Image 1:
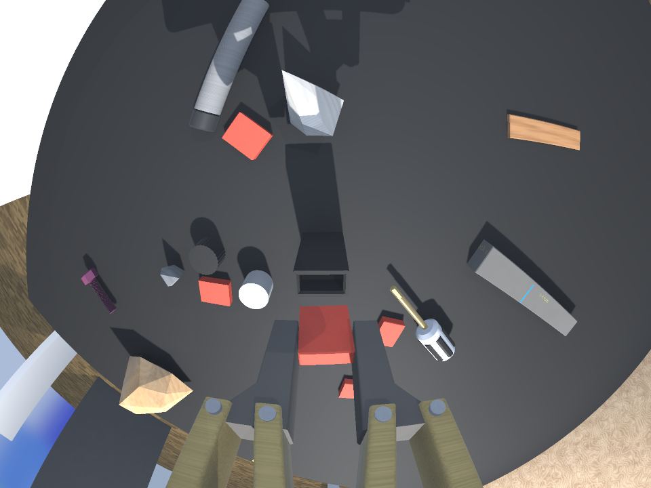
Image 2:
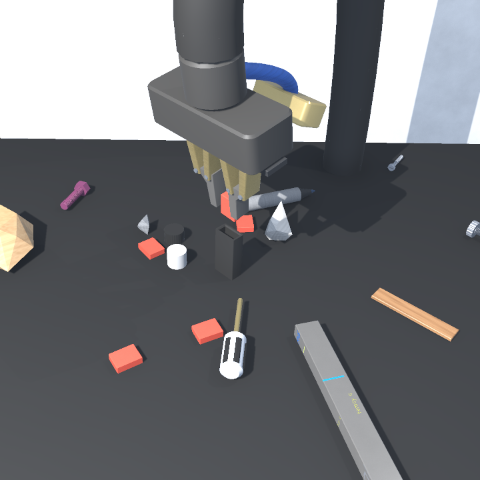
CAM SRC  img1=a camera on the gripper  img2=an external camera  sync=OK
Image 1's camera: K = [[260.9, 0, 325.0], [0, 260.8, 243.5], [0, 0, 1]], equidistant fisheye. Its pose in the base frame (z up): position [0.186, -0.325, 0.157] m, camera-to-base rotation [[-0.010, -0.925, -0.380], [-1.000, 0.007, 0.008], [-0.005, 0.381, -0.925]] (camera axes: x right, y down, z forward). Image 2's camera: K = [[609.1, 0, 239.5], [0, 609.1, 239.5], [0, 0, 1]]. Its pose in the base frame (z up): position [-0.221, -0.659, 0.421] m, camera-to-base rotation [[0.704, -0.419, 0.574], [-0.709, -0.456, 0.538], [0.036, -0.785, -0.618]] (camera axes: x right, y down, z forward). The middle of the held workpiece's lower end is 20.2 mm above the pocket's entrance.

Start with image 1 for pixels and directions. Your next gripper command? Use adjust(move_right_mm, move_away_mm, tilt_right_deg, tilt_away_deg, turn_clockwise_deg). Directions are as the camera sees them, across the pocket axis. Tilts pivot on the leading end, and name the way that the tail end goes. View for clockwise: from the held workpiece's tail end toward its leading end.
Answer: adjust(-1.3, -0.6, -3, -5, -1)
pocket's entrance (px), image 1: (321, 284)
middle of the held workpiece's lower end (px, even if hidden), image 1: (323, 311)
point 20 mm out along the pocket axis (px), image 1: (320, 309)
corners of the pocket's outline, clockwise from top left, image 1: (298, 275), (343, 275), (343, 291), (299, 292)
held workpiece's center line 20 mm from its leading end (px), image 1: (326, 349)
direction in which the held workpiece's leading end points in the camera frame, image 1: [-0.05, -0.46, 0.88]
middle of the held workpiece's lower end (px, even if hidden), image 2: (230, 216)
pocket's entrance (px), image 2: (229, 231)
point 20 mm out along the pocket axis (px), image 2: (229, 215)
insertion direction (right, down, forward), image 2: [-0.04, 0.79, 0.62]
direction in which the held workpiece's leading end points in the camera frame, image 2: [-0.01, 0.72, 0.70]
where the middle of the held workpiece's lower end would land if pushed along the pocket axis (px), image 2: (229, 232)
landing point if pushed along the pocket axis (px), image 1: (324, 285)
